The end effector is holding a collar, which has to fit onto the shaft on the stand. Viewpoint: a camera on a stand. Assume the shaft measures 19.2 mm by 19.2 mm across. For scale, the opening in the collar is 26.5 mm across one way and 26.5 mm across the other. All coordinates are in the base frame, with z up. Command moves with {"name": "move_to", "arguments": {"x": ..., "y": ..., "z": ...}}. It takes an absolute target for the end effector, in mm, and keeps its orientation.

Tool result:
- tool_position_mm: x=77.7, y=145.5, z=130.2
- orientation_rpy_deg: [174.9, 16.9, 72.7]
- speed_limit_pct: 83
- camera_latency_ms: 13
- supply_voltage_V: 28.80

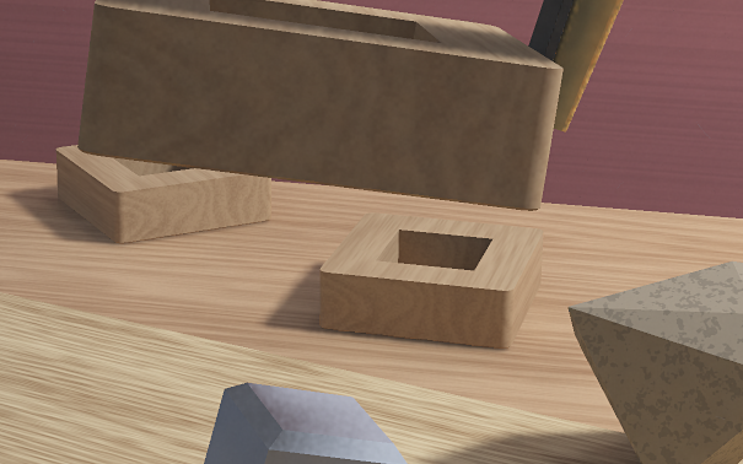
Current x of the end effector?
77.7
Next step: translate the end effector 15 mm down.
{"name": "move_to", "arguments": {"x": 77.7, "y": 145.5, "z": 115.2}}
